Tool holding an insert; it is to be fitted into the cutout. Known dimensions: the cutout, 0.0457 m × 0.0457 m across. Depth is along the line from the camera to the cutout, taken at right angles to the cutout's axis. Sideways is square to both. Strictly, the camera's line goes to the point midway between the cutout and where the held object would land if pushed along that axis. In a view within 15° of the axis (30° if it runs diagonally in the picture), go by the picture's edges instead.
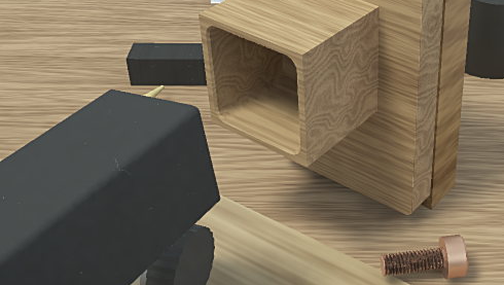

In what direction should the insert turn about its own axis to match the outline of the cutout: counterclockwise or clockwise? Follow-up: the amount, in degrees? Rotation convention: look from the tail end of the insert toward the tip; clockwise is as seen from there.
7° clockwise

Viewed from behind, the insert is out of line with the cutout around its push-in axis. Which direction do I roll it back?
Clockwise

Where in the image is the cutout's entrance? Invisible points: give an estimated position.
(253, 91)

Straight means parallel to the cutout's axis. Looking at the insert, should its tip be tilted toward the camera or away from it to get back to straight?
toward

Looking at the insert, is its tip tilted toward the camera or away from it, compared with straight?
away

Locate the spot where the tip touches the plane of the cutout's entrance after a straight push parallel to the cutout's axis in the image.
(253, 89)

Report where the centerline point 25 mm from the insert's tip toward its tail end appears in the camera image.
(117, 183)

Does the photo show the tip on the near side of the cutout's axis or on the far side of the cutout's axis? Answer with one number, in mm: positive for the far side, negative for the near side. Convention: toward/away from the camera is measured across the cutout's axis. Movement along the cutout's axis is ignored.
0

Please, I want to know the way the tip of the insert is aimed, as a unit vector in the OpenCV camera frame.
[0.40, -0.47, 0.78]

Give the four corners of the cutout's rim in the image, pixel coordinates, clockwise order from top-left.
(206, 25), (294, 60), (299, 156), (217, 117)

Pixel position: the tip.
(167, 144)

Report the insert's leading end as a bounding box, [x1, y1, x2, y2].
[112, 89, 220, 197]

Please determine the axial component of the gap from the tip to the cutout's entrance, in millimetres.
45

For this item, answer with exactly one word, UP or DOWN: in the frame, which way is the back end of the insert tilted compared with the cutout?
DOWN

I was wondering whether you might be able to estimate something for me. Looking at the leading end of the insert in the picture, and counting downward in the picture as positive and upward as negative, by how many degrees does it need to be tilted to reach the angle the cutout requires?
+5°
